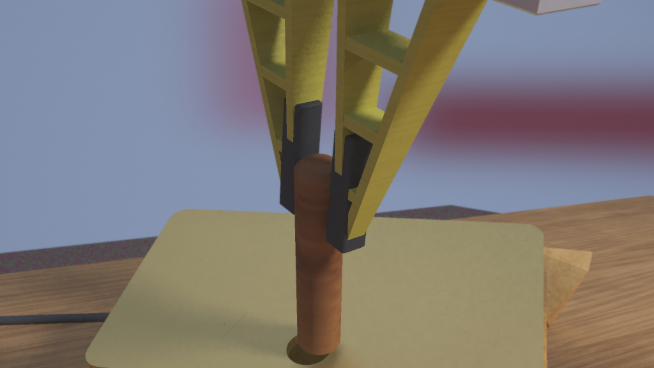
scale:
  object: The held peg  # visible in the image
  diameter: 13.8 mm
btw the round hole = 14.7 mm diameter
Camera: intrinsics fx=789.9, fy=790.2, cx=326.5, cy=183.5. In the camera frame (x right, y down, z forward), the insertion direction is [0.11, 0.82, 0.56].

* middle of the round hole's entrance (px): (308, 347)
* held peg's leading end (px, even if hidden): (318, 342)
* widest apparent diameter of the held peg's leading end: 30 px
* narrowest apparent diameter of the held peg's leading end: 23 px
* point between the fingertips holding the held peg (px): (320, 224)
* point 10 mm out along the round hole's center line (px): (304, 325)
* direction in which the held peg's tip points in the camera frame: [-0.01, 0.79, 0.61]
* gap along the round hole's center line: 1.9 mm
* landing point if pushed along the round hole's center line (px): (319, 346)

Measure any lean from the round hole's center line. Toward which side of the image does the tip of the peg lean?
Left

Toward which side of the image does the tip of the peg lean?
Left

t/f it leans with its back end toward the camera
true

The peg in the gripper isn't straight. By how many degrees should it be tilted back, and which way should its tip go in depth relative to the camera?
4°, tip toward the camera

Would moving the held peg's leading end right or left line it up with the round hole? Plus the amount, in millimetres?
3.5 mm left
